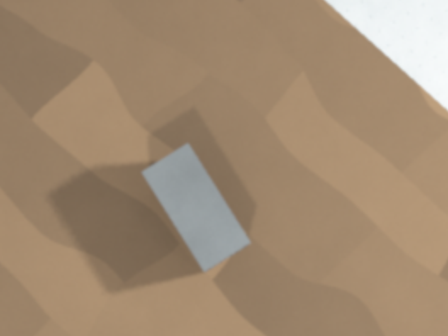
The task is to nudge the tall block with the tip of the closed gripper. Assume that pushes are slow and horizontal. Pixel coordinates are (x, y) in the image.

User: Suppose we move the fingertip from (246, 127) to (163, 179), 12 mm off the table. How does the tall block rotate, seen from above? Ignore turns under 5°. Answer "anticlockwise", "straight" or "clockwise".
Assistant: anticlockwise
